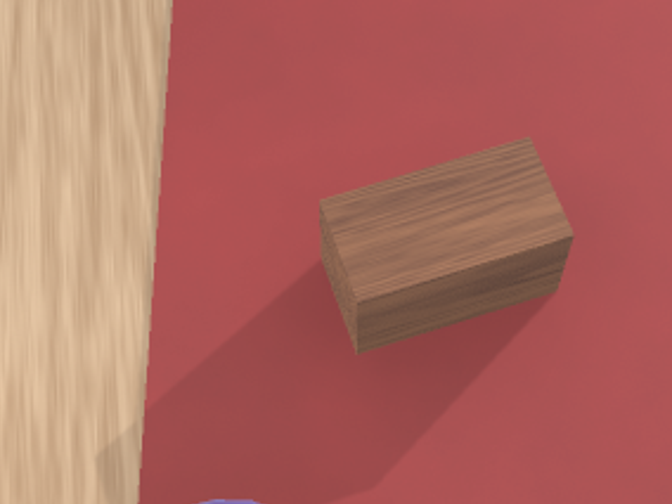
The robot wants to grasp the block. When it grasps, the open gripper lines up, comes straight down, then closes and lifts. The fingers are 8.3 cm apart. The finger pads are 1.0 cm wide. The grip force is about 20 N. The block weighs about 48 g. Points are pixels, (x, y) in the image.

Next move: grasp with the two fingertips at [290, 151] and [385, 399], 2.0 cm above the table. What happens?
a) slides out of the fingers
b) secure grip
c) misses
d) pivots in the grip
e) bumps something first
b
